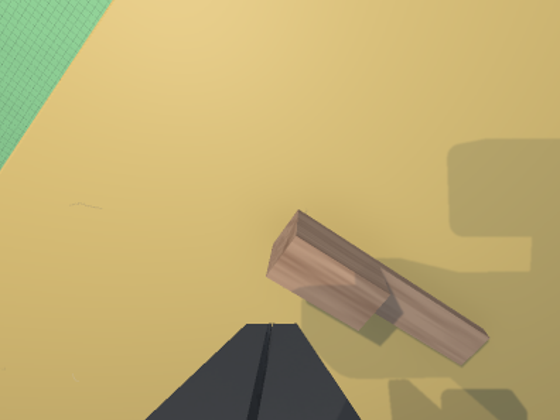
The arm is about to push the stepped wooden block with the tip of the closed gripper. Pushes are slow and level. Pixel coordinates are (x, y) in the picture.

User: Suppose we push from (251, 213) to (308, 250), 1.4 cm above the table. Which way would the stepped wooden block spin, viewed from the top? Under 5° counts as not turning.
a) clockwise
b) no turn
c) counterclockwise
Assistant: b
